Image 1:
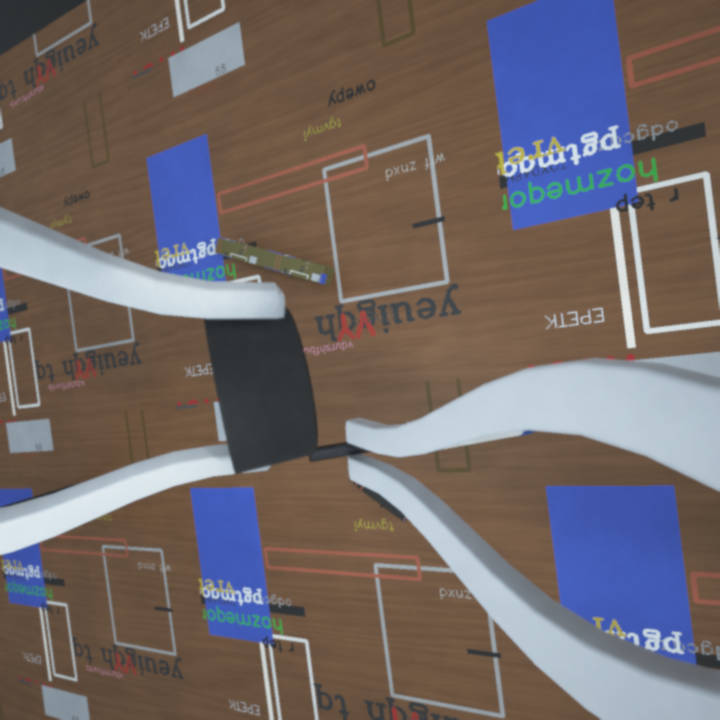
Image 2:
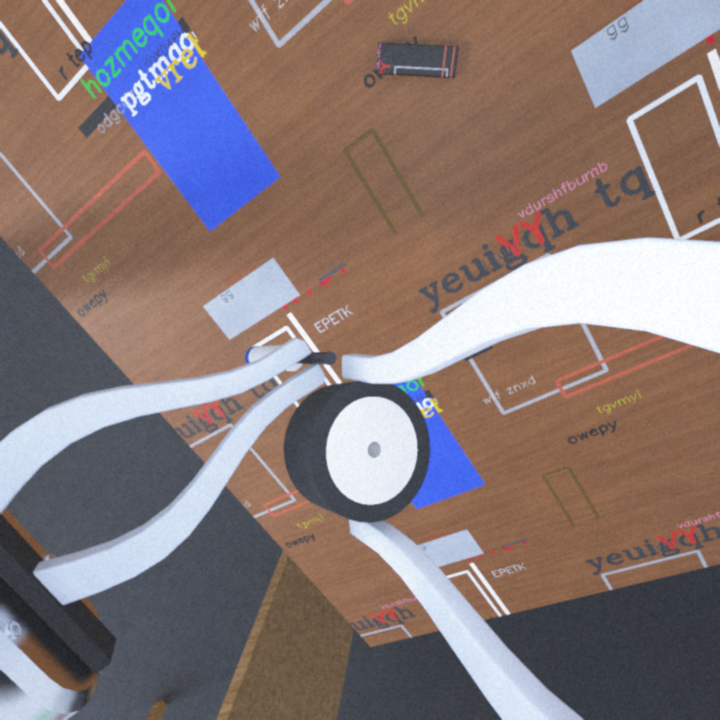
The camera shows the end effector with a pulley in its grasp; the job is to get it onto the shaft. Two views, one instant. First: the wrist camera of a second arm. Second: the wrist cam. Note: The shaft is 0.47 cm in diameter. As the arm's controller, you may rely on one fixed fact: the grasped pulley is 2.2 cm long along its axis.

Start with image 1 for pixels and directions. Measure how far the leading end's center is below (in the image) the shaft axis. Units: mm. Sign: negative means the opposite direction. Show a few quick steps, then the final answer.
Leading end at (298, 379), shaft at (309, 455)
Gap along the axis ≈ 4.5 mm
Pushed straight on, it lands at (314, 378)
Its miss has a component of 75.3 px toward the top of the picture
Scale that way ≈ 3.29 px/mm
Offset = 75.3 / 3.29 = 22.9 mm
=> -22.9
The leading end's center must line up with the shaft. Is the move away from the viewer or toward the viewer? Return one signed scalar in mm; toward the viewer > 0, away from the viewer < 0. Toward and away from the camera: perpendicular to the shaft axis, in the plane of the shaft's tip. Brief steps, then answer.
Image 1: leading end at (298, 379), shaft at (309, 455)
Image 2: leading end at (341, 445), shaft at (330, 358)
Let g be the gap along the axis, d the offset away from image 1's camera, and s the offset downward in image 1
s ≈ -22.9 mm
In image 1 it looks 0.0 mm out along the axis: 0.98 g + 0.2 d + 0.02 s = 0.0
In image 2 it looks 30.2 mm across the axis (down is positive): -0.71 d - 0.7 s = 30.2
Solving: g = 4.5 mm, d = -20.0 mm
=> -20.0
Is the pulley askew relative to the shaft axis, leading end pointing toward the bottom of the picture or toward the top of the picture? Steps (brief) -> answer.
Leading end at (298, 379)
20 mm back along its center line: (227, 394)
If it were straight, that would be at (226, 387)
The difference has a component of 6.3 px toward the bottom of the picture
At about 3.66 px/mm, that's 6.3 / 3.66 = 1.7 mm
Its back end leans asin(1.7 / 20) = 5° that way, so its leading end points toward the top of the picture
=> Up
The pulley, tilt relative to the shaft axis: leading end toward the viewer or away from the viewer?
Toward
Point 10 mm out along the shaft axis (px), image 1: (278, 460)
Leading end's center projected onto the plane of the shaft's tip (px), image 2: (335, 443)
